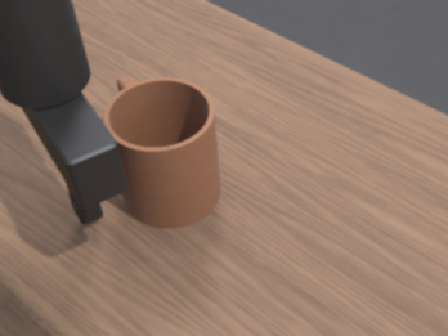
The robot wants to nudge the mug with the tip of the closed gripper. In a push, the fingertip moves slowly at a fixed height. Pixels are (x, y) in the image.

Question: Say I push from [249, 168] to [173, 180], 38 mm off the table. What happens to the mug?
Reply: It slides, and turns clockwise by about 35° (seen from above).
